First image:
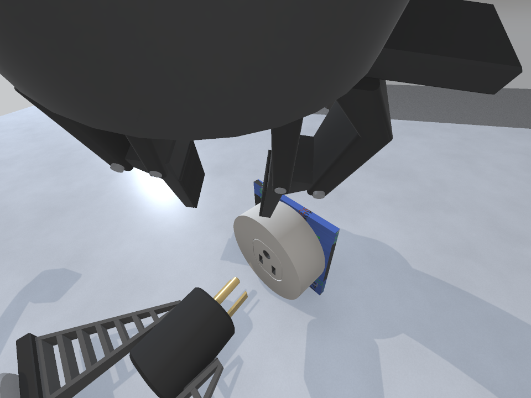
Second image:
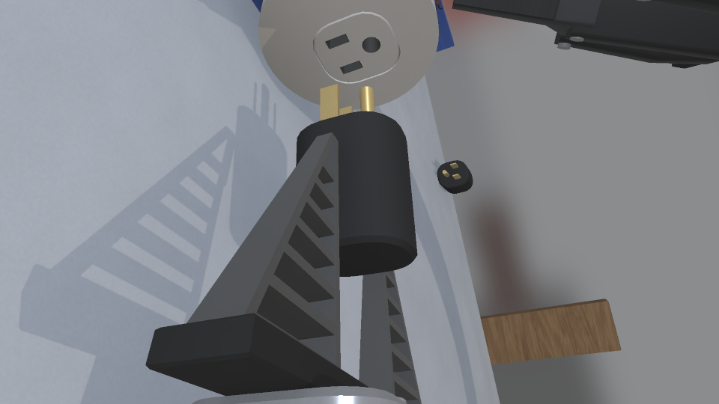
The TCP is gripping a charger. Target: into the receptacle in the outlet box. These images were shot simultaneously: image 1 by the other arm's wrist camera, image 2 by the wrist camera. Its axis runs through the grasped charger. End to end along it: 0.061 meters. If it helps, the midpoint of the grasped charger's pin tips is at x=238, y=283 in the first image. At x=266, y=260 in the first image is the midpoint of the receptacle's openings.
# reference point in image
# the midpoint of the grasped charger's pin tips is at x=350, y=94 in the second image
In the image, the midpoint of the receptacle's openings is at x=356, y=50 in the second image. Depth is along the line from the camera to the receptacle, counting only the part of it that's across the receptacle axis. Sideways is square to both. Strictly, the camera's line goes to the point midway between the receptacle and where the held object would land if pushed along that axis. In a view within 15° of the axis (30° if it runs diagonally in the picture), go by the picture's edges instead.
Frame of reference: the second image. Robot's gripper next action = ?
Swing the charger's rear end 2 deg left and 9 deg closer to the camera, pivoting on its tip. Twist it 2 deg counterclockwise, as seen from its rear end. Shift the charger 2.0 mm right. Then guide it straight in.
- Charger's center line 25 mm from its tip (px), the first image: x=208, y=317
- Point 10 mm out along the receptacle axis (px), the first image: x=255, y=269
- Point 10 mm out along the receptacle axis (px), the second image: x=356, y=67
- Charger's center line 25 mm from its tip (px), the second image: x=352, y=155
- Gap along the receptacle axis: 23.8 mm
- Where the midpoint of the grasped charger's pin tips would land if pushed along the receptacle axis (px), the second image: x=351, y=51
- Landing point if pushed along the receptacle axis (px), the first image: x=266, y=261

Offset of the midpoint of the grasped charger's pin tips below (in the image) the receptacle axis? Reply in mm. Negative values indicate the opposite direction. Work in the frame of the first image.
0.6
